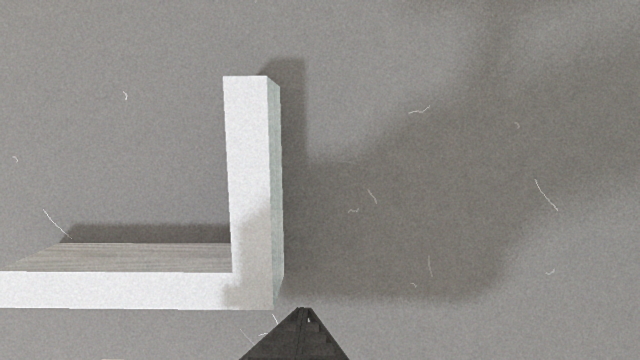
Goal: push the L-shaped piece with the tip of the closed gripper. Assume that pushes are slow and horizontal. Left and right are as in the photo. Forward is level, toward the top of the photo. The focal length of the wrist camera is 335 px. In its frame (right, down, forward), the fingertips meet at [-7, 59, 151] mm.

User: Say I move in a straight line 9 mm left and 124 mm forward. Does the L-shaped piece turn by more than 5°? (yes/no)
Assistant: no

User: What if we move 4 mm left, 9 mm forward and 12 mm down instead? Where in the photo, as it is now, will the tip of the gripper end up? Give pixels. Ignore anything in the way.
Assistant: [296, 280]

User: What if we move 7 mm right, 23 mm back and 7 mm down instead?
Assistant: [320, 348]
